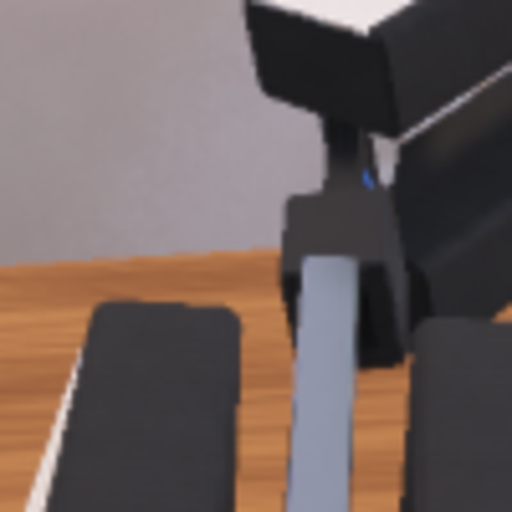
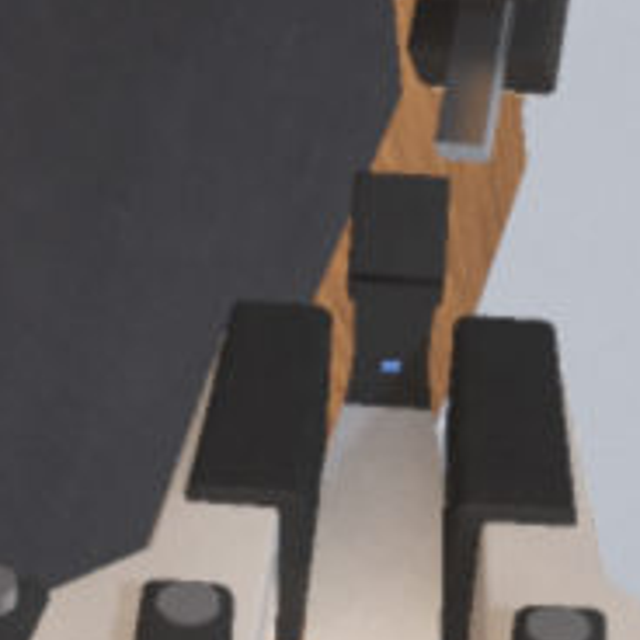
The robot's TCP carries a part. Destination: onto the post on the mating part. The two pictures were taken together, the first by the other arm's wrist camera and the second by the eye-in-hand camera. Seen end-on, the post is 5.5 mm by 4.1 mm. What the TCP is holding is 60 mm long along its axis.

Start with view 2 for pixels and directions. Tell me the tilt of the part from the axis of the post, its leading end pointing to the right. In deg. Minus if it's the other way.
-7
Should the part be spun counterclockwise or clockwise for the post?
Counterclockwise
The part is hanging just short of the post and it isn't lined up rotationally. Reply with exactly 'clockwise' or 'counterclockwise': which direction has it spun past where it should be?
clockwise
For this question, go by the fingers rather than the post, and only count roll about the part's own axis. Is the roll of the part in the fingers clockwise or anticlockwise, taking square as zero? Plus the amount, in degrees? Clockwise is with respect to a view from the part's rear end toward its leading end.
0°
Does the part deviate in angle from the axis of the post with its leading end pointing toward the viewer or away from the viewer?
away
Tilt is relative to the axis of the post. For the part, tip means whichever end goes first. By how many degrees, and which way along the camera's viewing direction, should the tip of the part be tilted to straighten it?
2° toward the camera
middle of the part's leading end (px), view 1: (342, 322)
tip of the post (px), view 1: (329, 290)
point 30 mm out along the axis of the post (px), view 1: (338, 130)
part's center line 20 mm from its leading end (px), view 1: (349, 186)
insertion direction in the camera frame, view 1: [-0.08, 0.48, -0.88]
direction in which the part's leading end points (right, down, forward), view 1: [-0.09, 0.58, -0.81]
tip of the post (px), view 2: (461, 152)
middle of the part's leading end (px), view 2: (401, 188)
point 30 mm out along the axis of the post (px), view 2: (412, 422)
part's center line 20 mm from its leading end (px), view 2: (390, 369)
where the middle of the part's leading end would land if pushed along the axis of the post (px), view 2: (410, 143)
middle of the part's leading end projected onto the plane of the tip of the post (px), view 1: (341, 354)
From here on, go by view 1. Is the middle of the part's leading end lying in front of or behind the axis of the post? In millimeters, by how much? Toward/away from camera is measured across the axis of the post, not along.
5.4 mm behind
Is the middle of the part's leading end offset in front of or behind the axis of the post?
behind
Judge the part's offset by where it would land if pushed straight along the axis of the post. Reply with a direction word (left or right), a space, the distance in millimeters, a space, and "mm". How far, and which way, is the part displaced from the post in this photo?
right 1.1 mm
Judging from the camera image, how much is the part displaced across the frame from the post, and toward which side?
1.1 mm toward the right
